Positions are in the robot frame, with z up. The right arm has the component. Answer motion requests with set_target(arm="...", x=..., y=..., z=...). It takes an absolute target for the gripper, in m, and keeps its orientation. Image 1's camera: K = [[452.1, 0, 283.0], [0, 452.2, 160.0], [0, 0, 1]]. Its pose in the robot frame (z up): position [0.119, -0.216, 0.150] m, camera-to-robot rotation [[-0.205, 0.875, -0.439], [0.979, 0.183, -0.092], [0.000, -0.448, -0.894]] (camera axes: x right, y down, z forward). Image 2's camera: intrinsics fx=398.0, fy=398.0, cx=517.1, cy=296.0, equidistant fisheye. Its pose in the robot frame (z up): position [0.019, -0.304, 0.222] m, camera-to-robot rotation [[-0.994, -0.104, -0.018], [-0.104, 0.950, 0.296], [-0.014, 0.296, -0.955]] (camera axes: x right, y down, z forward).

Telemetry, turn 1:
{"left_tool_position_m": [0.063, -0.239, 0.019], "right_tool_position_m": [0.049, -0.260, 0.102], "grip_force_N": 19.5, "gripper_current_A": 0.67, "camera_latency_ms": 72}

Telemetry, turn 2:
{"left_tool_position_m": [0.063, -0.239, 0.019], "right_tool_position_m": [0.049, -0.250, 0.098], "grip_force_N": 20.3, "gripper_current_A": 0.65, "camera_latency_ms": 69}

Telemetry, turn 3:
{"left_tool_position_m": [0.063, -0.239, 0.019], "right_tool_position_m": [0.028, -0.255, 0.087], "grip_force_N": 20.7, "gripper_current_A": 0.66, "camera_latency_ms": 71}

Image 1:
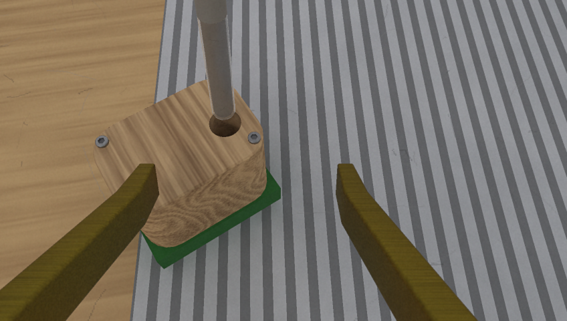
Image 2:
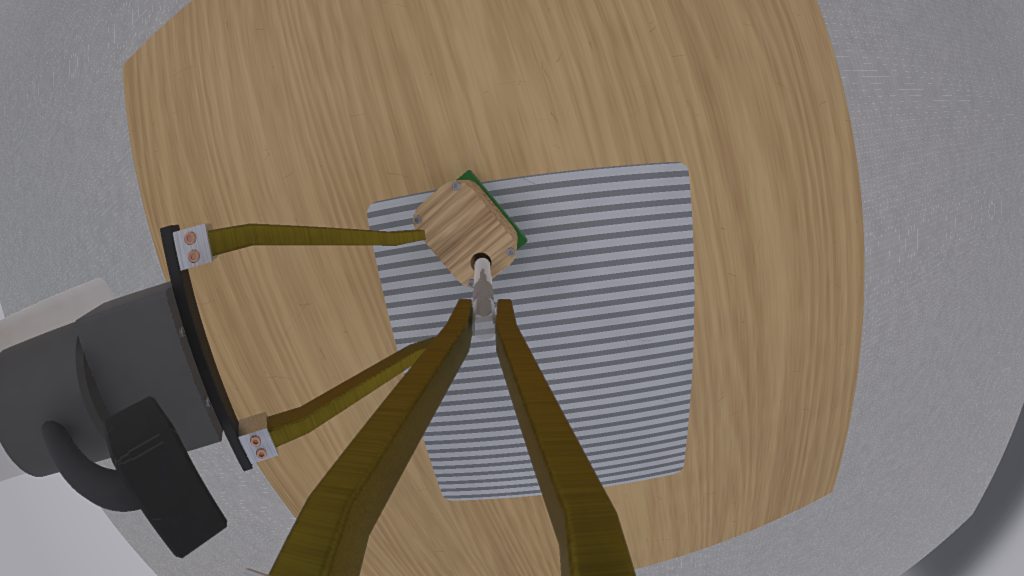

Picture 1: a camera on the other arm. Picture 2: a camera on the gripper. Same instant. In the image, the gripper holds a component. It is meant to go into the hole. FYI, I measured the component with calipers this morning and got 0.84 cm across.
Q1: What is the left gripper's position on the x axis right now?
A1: 0.063
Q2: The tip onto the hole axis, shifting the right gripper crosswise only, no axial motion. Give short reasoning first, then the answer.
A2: Now at [0.028, -0.255, 0.087]
Move by [0.001, 0.000, 0.000]
x: 0.028 + 0.001 = 0.029
y: -0.255 + 0.000 = -0.255
z: 0.087 + 0.000 = 0.087
Answer: set_target(arm="right", x=0.029, y=-0.255, z=0.087)
